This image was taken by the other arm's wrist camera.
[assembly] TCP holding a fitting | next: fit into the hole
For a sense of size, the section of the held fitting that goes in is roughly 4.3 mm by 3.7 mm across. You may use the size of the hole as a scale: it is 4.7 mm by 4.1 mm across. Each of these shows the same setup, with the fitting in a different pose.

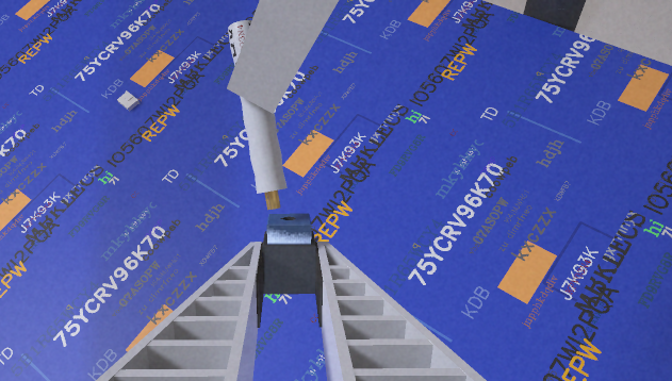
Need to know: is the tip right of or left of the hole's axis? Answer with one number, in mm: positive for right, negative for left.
-4.5
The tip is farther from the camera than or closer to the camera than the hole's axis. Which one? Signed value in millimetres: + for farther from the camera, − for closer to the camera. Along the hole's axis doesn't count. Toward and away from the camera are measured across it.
-4.6
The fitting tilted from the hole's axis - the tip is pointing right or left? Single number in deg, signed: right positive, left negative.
9
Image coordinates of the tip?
x=275, y=208
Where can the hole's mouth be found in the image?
x=289, y=218

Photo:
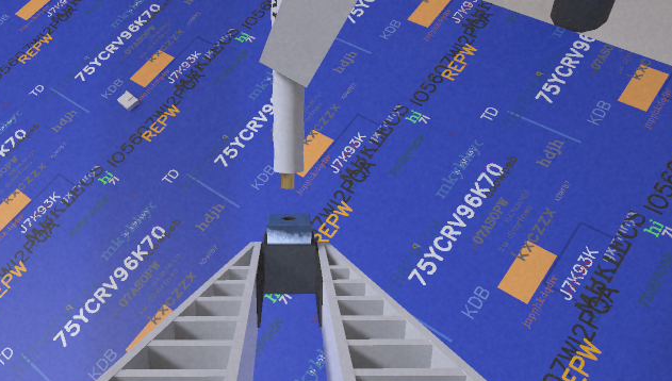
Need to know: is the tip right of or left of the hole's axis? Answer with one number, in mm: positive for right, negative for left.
0.0
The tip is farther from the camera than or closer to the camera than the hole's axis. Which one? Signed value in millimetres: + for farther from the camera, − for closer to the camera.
0.0
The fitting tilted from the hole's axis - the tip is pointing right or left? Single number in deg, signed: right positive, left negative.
0
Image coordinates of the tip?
x=288, y=187
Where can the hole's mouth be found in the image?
x=289, y=218

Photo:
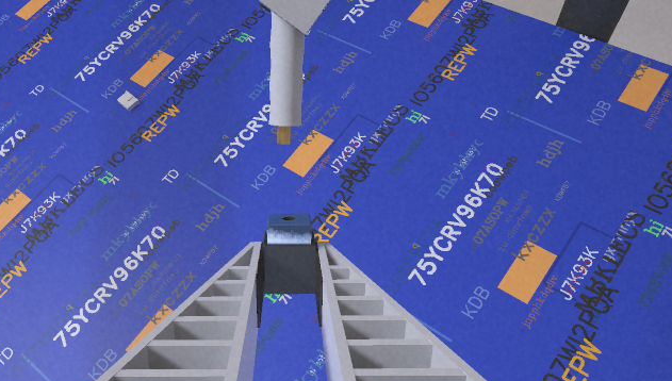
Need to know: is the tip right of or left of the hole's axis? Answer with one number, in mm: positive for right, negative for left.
-1.2
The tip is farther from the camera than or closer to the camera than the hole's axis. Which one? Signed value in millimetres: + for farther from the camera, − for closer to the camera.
-2.4
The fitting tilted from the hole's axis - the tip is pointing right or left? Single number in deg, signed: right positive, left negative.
-2
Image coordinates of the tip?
x=284, y=143
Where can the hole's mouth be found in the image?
x=289, y=218

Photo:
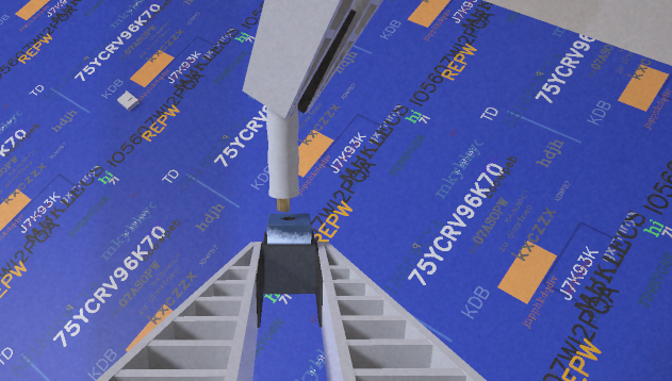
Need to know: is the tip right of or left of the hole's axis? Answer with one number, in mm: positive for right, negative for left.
-1.4
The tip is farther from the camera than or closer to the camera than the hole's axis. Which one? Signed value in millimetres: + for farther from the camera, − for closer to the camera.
0.0
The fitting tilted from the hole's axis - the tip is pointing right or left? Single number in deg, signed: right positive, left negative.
1
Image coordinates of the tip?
x=284, y=210
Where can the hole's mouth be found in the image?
x=289, y=218

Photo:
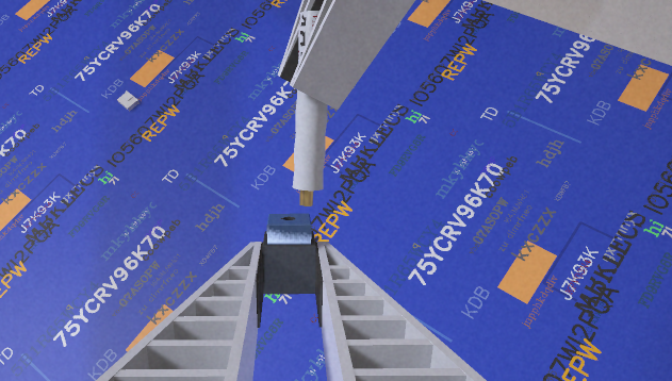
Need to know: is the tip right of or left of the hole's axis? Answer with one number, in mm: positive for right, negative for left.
5.9
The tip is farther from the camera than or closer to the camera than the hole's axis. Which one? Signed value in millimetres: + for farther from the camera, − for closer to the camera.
-2.7
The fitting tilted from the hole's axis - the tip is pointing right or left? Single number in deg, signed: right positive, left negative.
-2
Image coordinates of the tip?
x=307, y=205
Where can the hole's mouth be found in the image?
x=289, y=218

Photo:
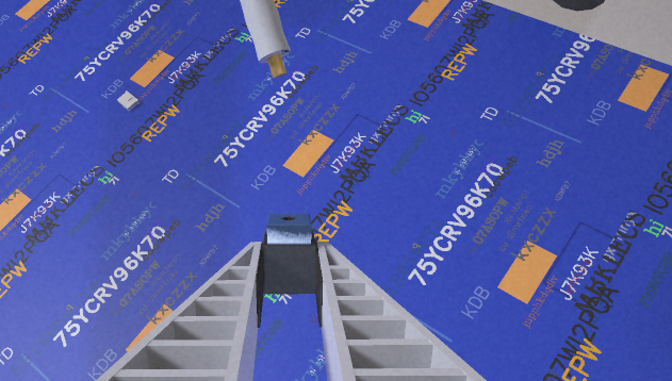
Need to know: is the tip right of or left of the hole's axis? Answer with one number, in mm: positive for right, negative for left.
-2.2
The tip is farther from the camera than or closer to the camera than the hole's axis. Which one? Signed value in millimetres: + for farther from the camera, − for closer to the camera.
-2.3
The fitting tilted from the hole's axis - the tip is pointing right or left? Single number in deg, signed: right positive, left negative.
18
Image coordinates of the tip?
x=281, y=75
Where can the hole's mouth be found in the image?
x=289, y=218

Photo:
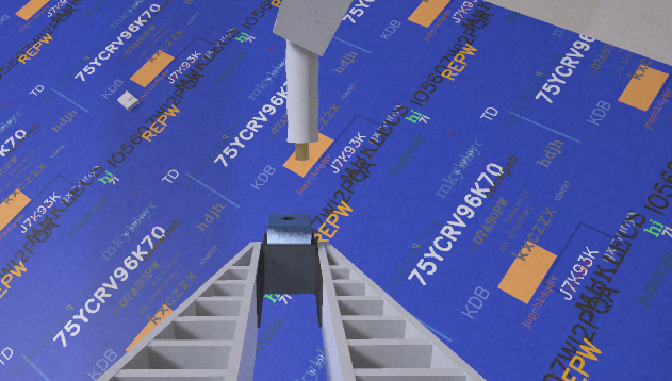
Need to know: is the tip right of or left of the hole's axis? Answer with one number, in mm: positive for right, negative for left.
4.6
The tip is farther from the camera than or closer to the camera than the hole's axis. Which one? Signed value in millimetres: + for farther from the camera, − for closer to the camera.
-1.4
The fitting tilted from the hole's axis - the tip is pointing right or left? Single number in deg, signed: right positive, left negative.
1
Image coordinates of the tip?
x=303, y=159
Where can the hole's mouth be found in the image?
x=289, y=218

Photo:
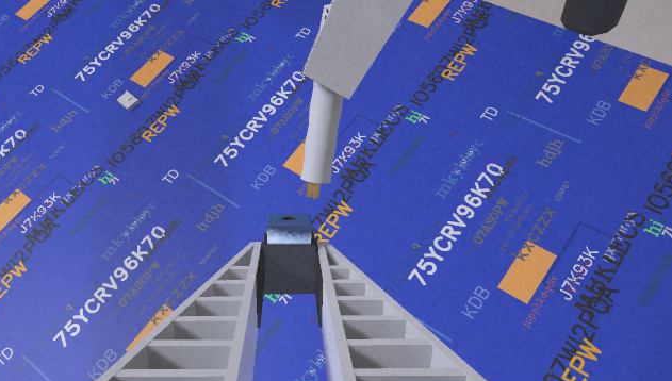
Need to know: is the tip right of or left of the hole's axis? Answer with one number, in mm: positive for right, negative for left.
8.0
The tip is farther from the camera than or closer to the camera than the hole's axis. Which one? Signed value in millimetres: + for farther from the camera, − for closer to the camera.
0.9
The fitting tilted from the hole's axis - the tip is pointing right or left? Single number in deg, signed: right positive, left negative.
-7
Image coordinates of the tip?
x=313, y=197
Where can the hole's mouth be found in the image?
x=289, y=218
